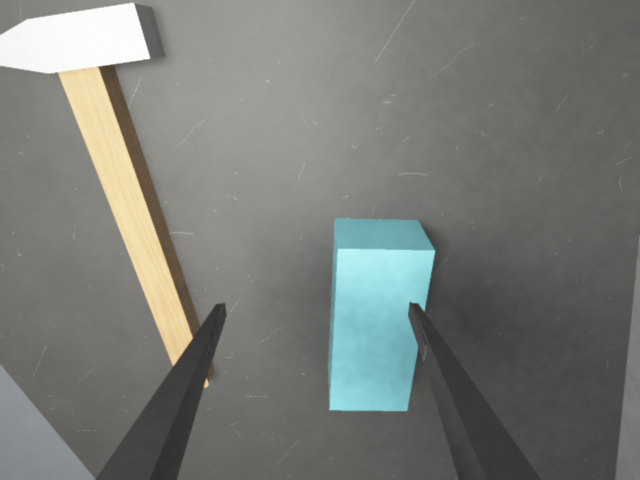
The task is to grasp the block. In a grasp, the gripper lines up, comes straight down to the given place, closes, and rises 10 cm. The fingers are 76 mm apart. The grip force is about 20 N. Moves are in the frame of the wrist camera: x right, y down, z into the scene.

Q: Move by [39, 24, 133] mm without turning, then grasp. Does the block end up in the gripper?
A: Yes.
